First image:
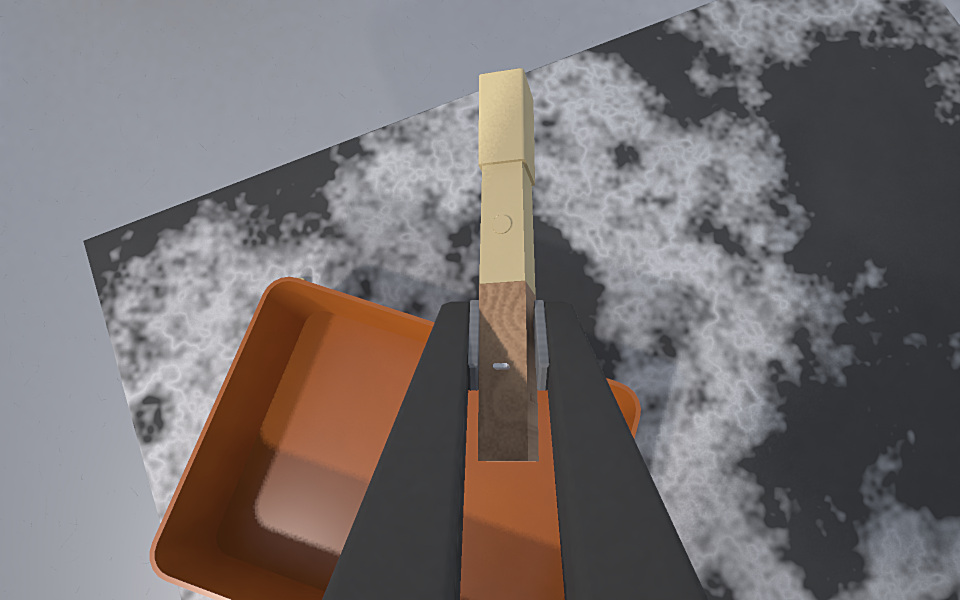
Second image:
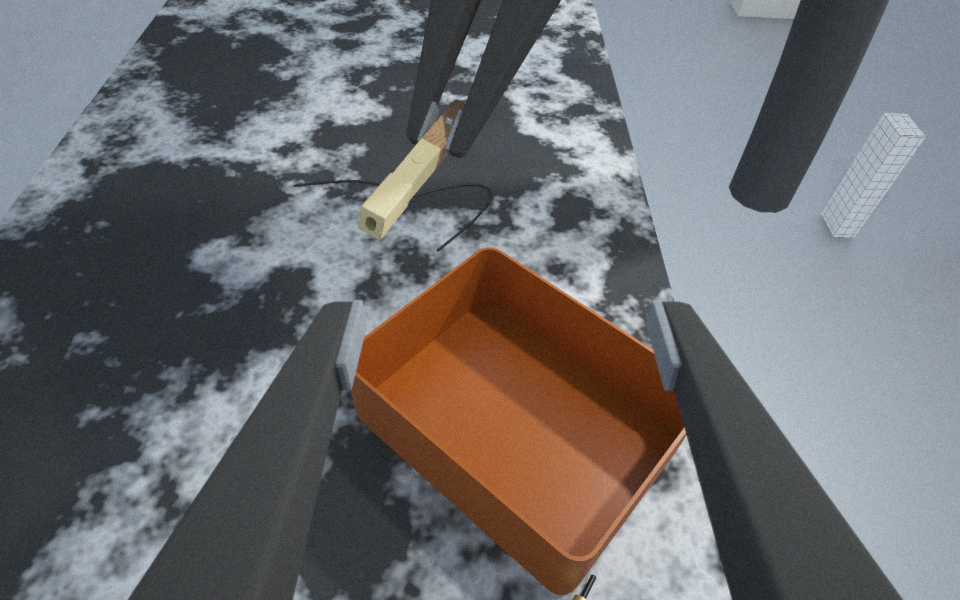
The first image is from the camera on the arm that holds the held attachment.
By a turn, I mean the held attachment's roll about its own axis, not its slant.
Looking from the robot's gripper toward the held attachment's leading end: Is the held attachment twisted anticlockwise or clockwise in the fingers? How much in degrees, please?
Anticlockwise, 14°

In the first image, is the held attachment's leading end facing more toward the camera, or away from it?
Away

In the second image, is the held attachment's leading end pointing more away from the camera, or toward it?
Toward
